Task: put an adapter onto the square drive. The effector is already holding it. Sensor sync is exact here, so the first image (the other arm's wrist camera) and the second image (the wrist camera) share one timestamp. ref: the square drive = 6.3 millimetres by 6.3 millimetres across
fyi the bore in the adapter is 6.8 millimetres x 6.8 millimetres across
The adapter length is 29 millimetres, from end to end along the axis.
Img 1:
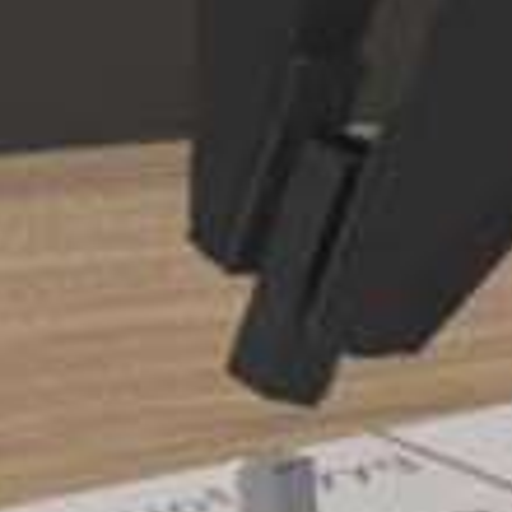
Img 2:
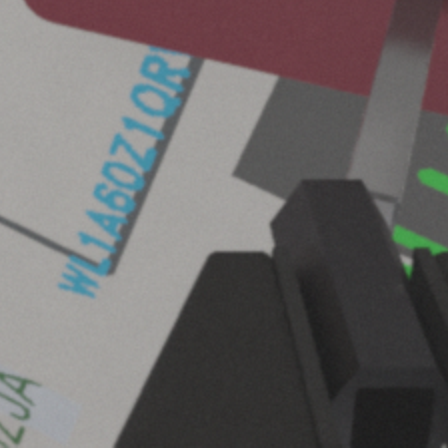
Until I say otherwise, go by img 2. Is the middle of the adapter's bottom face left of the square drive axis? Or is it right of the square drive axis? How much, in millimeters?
left, 4.0 mm
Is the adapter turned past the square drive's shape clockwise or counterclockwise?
counterclockwise
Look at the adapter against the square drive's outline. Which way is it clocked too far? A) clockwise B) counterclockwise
B
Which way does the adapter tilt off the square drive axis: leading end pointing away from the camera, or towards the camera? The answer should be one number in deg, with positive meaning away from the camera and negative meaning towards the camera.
12
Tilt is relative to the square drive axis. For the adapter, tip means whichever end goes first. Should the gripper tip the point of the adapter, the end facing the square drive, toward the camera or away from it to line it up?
Toward the camera
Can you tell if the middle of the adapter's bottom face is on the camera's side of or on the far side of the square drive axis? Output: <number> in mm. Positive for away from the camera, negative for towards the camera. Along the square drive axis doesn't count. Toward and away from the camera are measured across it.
-4.0
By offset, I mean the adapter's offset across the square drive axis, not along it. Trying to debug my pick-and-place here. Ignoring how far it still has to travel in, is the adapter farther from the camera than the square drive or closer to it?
Closer
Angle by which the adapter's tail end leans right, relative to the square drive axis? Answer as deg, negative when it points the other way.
20
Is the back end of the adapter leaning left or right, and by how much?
Right, 20°
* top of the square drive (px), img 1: [275, 458]
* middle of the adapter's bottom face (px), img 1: [276, 383]
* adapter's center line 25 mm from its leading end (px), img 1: [350, 179]
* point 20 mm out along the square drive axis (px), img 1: [264, 279]
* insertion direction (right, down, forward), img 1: [0.03, 0.96, 0.26]
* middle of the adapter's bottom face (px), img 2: [327, 221]
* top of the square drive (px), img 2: [368, 214]
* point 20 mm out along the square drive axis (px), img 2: [335, 350]
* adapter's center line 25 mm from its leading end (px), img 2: [382, 389]
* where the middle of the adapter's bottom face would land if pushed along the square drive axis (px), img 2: [339, 179]
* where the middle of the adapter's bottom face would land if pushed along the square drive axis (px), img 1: [280, 443]
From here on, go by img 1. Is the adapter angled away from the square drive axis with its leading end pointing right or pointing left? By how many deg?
left, 22°
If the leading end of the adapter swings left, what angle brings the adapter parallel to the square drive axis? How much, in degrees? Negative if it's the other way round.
-22
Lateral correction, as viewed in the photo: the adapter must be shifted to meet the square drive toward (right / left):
Left
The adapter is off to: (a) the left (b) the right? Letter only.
b
